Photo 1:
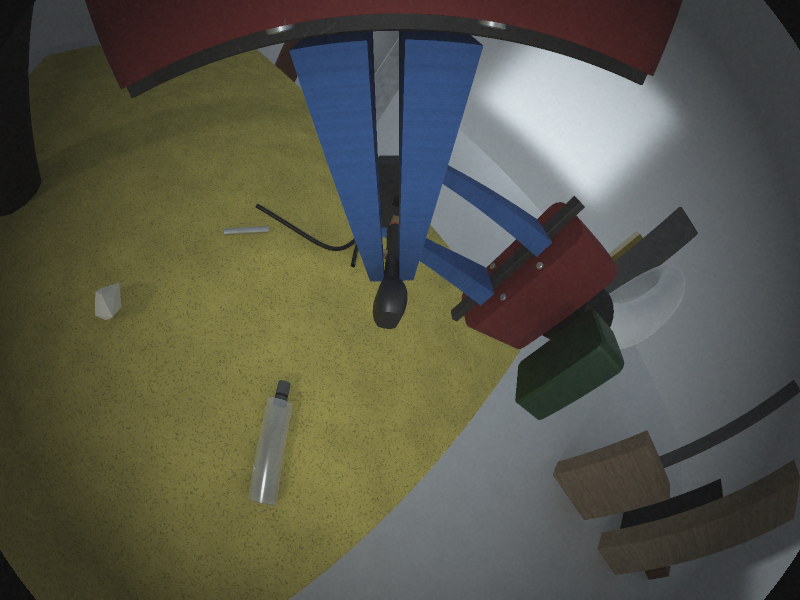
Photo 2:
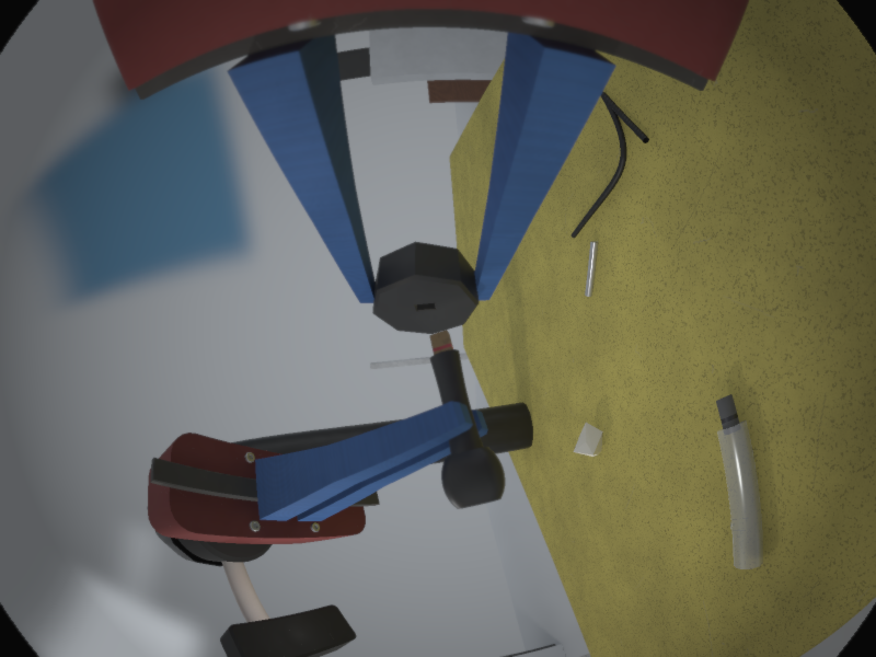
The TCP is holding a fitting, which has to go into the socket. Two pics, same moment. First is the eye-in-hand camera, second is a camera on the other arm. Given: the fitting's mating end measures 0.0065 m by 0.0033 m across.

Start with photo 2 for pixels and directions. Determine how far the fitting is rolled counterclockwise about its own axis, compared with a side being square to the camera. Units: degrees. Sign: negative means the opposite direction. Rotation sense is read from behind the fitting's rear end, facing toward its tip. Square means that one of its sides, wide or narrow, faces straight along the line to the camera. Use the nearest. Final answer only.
9
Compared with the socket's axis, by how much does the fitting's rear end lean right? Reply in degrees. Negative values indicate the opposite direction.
10
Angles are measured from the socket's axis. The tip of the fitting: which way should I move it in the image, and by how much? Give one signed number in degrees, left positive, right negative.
-10°
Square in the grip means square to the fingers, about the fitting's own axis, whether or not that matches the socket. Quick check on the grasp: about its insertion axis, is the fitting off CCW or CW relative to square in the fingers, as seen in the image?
CW
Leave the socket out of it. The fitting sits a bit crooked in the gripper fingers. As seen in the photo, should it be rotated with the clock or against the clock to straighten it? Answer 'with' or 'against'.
against
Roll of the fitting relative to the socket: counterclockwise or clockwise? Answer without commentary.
Counterclockwise
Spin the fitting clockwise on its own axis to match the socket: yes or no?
Yes
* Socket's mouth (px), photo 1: (397, 201)
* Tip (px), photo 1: (394, 220)
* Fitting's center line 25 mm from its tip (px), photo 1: (392, 257)
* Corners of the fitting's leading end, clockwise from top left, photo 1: (392, 214), (399, 216), (396, 225), (389, 224)
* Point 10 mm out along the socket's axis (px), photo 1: (398, 210)
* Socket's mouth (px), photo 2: (425, 307)
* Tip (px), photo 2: (439, 334)
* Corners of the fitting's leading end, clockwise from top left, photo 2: (429, 335), (447, 329), (449, 333), (432, 339)
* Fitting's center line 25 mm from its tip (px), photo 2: (455, 402)
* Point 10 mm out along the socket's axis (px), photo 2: (426, 331)
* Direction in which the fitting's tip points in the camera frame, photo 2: [-0.20, -0.85, 0.49]
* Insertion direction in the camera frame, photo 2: [-0.03, -0.88, 0.48]
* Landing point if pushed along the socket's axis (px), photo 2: (438, 305)
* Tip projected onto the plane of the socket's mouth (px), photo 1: (394, 208)
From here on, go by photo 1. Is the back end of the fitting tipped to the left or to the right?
left
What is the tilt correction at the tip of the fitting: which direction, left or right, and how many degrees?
Left, 4°
